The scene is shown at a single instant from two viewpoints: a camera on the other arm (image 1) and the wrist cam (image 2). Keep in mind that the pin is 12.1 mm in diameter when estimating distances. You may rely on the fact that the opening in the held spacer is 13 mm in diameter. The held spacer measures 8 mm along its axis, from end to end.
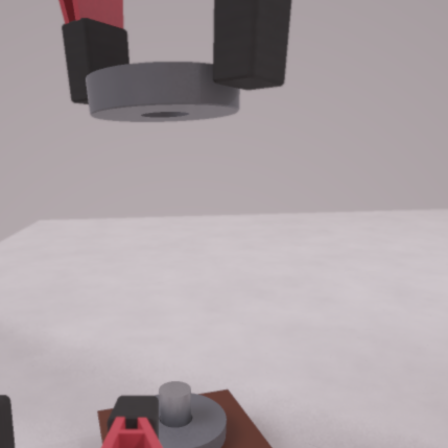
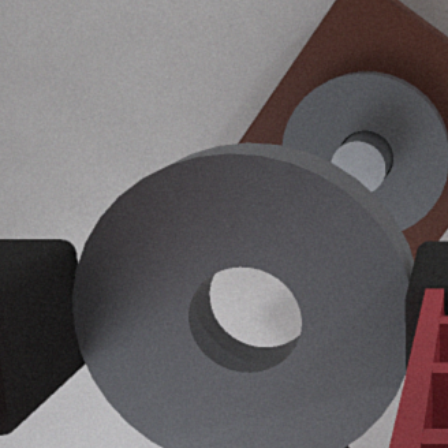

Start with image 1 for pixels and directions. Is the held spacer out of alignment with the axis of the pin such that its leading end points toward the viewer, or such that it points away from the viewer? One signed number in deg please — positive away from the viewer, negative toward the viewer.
-0.6
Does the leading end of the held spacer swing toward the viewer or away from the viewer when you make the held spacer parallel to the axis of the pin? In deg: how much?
Away, 0.6 degrees
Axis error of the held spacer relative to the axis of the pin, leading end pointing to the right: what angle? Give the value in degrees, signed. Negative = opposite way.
0.8
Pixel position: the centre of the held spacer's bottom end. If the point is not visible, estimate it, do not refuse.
[165, 114]
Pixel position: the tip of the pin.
[174, 389]
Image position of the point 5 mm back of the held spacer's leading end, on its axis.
[164, 91]
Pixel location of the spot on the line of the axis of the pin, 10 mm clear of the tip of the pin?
[174, 365]
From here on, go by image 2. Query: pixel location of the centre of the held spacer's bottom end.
[262, 298]
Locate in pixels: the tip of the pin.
[358, 168]
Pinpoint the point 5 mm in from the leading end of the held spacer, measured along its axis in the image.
[251, 312]
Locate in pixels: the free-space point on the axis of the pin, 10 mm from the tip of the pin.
[351, 177]
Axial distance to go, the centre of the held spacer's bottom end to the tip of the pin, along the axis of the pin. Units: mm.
85 mm
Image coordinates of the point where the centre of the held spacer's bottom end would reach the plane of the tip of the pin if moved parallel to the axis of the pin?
[358, 168]
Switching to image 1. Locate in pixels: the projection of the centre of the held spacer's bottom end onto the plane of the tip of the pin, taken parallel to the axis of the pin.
[175, 389]
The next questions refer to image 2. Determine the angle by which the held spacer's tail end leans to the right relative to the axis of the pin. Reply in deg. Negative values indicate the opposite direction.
-1.0
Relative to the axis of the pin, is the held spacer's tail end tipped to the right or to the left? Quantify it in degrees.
Left, 1.0 degrees
